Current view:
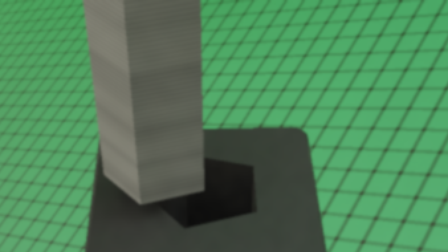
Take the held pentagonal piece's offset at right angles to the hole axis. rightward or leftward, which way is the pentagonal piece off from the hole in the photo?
leftward

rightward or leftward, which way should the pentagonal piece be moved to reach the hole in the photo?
rightward

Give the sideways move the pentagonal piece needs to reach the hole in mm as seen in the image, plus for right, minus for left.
+5 mm

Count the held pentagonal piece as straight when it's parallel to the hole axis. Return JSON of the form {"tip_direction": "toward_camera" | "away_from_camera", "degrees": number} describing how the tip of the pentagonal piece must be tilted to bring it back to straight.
{"tip_direction": "away_from_camera", "degrees": 2}
